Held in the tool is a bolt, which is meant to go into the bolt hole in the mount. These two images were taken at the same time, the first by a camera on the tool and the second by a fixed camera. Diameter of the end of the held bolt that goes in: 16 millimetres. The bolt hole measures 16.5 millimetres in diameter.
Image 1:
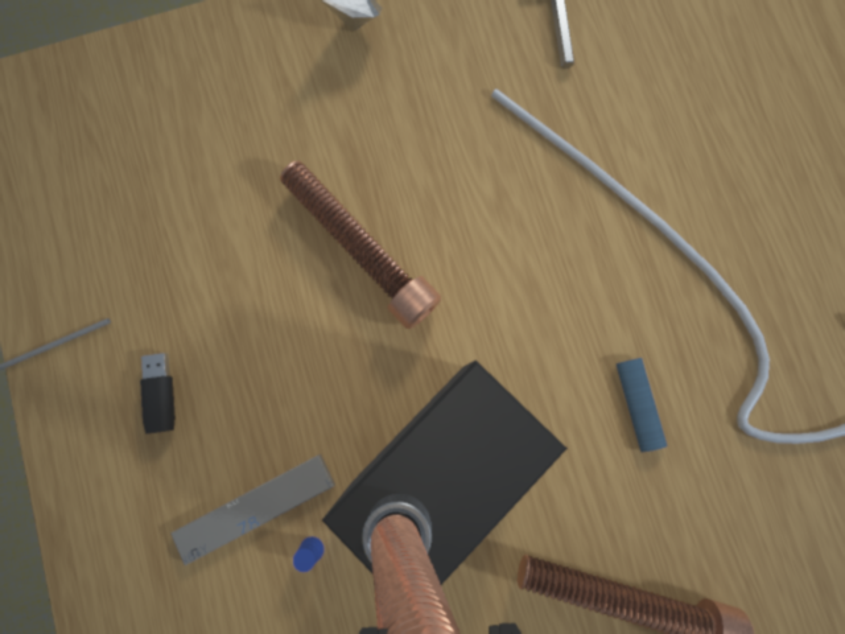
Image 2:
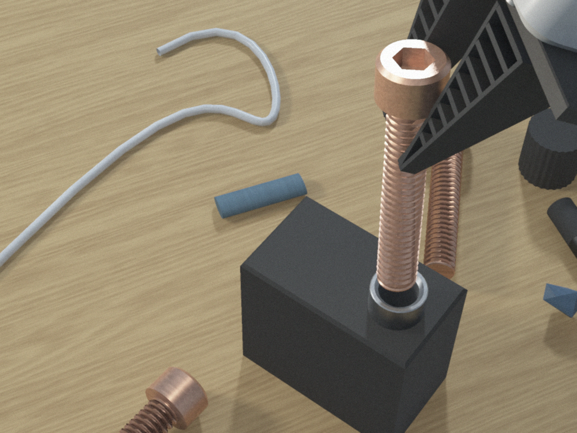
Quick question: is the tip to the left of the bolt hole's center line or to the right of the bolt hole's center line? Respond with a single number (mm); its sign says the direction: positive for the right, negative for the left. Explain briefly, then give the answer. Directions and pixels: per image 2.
Tip at x=396, y=278, bolt hole at x=399, y=287
Gap along the axis ≈ 7.3 mm
Pushed straight in, it lands at x=394, y=288
Its miss has a component of 4.2 px to the left
Scale that way ≈ 2.53 px/mm
Offset = 4.2 / 2.53 = 1.7 mm
Answer: -1.7
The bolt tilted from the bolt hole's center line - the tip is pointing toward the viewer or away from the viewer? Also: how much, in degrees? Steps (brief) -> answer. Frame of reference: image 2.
Tip at x=396, y=278
50 mm back along its center line: x=403, y=183
If it were straight, that would be at x=408, y=198
The difference has a component of 14.7 px away from the viewer
At about 2.15 px/mm, that's 14.7 / 2.15 = 6.8 mm
Its back end leans asin(6.8 / 50) = 8° that way, so its tip points toward the viewer
Answer: toward, 8°
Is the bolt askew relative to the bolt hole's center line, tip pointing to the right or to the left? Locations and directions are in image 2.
right
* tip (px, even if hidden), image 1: x=394, y=539
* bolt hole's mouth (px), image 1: x=396, y=538
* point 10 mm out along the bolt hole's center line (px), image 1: x=394, y=548
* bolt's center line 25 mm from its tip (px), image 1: x=401, y=568
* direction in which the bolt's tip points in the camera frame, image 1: [-0.13, 0.13, 0.98]
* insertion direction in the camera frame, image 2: [-0.01, 0.61, 0.79]
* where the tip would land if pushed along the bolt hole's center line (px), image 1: x=396, y=532
